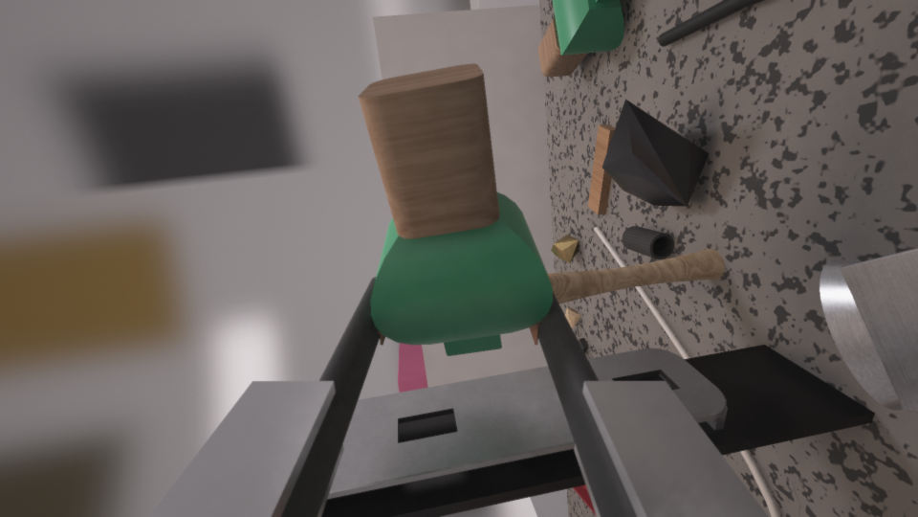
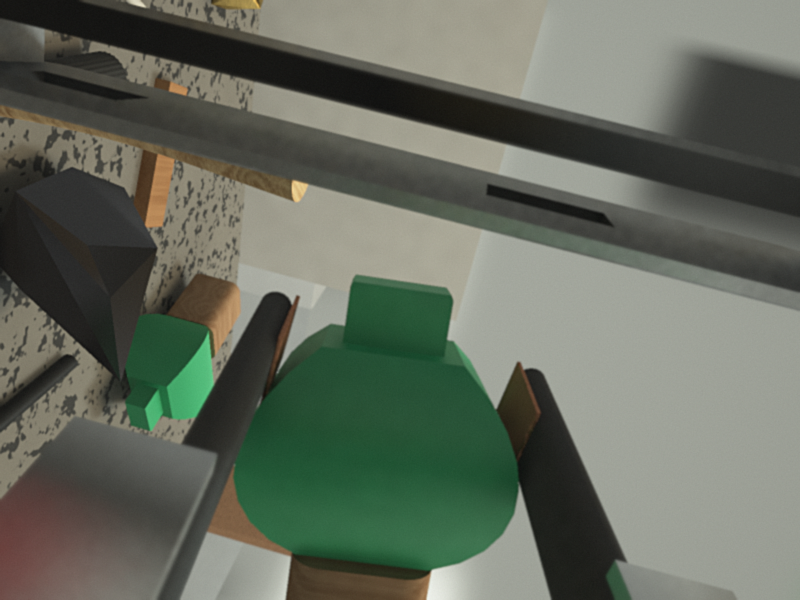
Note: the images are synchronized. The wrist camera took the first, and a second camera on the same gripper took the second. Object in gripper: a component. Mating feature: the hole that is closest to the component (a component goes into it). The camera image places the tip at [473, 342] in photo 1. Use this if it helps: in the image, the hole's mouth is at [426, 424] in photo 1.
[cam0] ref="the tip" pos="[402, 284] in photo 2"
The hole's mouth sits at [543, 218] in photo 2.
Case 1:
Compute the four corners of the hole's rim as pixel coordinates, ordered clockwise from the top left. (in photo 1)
[397, 418], [453, 408], [457, 431], [397, 443]
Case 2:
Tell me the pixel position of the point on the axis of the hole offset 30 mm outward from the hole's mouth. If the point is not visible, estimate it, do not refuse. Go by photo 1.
[414, 351]
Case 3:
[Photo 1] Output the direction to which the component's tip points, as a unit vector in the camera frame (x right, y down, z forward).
[0.16, 0.83, 0.54]
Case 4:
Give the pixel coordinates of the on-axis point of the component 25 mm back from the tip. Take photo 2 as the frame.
[383, 407]
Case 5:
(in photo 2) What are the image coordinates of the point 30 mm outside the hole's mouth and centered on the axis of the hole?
[492, 379]
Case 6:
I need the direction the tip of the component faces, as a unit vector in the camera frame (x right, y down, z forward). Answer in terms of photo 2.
[0.15, -0.97, -0.17]
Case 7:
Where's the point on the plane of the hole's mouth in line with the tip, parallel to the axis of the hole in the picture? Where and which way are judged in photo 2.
[428, 176]
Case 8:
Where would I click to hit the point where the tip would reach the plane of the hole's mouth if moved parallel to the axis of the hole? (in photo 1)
[478, 390]
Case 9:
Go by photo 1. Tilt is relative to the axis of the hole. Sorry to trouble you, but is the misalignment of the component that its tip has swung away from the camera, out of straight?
Yes
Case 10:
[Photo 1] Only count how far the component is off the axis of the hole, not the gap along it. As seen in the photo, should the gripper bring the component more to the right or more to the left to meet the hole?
It should bring it more to the left.
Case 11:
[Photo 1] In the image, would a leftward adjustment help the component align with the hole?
Yes
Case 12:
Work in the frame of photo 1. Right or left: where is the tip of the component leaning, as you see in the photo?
right
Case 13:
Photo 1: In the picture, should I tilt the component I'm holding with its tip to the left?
Yes
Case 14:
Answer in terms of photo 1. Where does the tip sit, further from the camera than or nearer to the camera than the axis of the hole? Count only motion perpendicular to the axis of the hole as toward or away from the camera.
further
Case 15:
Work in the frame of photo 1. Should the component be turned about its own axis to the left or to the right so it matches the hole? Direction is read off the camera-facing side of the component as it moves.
right
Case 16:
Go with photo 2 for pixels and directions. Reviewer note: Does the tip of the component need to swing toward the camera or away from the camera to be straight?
The tip needs to swing 11° toward the camera.
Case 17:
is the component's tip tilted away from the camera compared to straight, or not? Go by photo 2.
yes
